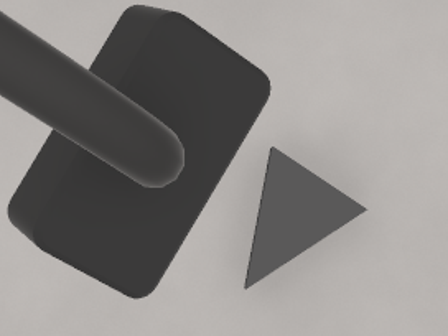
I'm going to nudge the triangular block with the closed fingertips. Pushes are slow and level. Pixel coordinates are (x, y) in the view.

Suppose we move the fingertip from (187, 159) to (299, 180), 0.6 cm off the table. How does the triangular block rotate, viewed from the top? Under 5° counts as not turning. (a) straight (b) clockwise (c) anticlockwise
b
